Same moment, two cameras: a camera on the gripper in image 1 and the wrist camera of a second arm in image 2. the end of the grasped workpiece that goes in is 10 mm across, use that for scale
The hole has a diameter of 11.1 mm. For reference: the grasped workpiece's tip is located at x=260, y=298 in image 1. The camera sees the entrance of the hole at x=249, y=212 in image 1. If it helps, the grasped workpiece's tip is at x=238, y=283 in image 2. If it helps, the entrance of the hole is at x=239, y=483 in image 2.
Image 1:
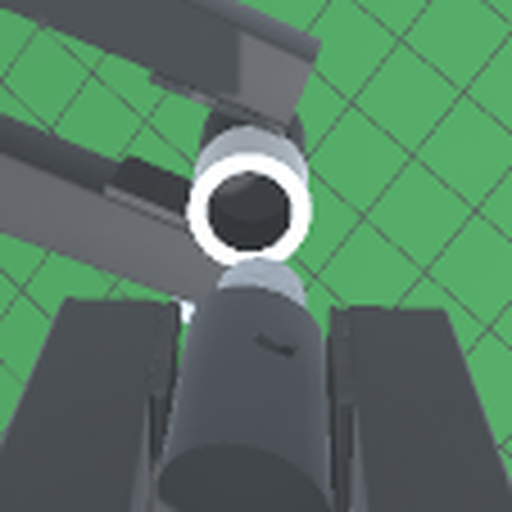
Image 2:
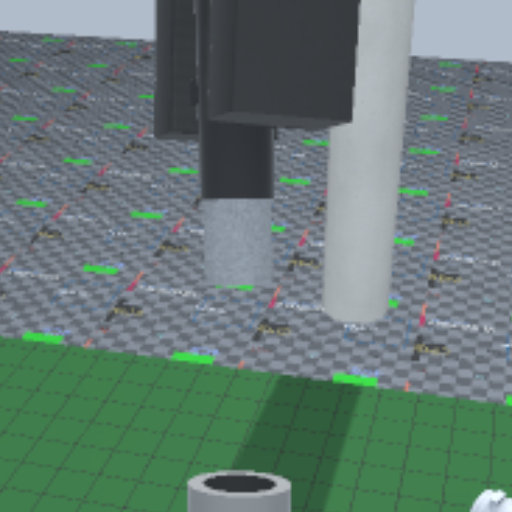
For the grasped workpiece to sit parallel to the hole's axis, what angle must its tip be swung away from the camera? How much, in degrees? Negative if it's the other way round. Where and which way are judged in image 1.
-3
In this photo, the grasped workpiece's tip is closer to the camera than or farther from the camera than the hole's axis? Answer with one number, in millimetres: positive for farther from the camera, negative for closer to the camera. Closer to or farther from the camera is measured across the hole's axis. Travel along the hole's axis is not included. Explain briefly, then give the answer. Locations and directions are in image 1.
Image 1: tip at x=260, y=298, hole at x=249, y=212
Image 2: tip at x=238, y=283, hole at x=239, y=483
Let g be the gap along the axis, d the offset away from image 1's camera, and s the offset to the right in image 1
s ≈ 1.8 mm
In image 1 it looks 9.5 mm out along the axis: 0.32 g + 0.95 d - 0.01 s = 9.5
In image 2 it looks 29.5 mm out along the axis: 0.97 g + 0.08 d + 0.23 s = 29.5
Solving: g = 30.0 mm, d = -0.1 mm
Final answer: -0.1
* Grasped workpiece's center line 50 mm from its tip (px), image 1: x=244, y=504
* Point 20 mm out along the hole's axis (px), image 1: x=246, y=267
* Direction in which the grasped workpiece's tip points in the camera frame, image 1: [0.04, -0.18, 0.98]
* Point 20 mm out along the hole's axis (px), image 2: x=242, y=352
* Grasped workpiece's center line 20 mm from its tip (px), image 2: x=236, y=145
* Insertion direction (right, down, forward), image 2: [-0.02, 0.99, 0.15]
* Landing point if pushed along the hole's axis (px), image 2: x=234, y=480
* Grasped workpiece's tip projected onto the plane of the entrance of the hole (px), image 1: x=263, y=211
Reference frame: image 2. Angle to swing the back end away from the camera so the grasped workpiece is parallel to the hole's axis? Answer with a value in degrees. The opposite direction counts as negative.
2
